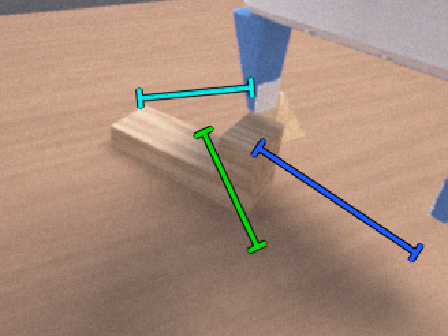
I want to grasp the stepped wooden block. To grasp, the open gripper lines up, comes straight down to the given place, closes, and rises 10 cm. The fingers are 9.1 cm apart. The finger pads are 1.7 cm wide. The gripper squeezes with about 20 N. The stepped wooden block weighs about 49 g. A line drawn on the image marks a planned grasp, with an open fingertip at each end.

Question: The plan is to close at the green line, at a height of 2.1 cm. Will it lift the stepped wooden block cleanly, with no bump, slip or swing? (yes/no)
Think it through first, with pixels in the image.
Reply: Open fingertips: (203, 132) and (257, 247)
Way in: clear.
The fingers overlap it by 2.1 cm from their tips.
They meet a corner or a slope.
That's too steep for friction to hold.
Answer: no
